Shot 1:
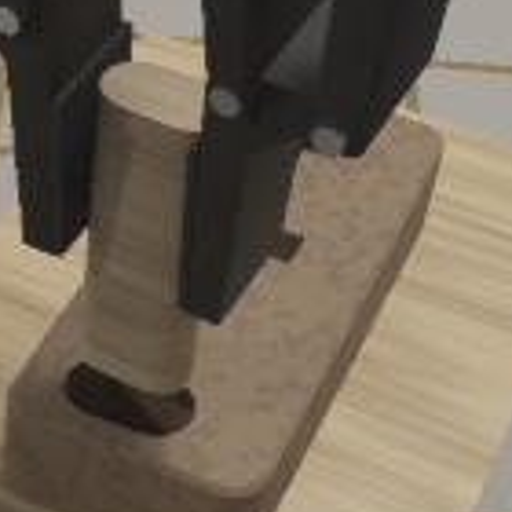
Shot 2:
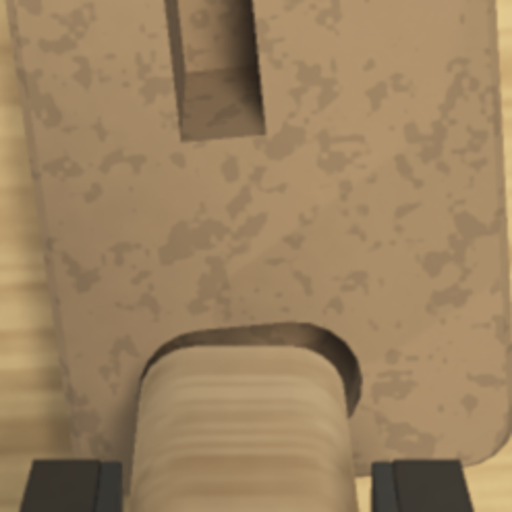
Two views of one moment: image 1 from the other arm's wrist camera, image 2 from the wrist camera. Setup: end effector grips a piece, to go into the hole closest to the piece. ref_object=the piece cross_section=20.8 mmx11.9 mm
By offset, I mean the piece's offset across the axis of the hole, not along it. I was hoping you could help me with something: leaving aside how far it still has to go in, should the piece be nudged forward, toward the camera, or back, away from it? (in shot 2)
back

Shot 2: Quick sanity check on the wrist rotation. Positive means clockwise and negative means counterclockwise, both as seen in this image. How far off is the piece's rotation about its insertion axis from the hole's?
6°

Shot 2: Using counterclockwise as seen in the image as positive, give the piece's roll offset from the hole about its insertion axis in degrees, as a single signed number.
-6

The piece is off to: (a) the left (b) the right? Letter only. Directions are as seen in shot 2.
a
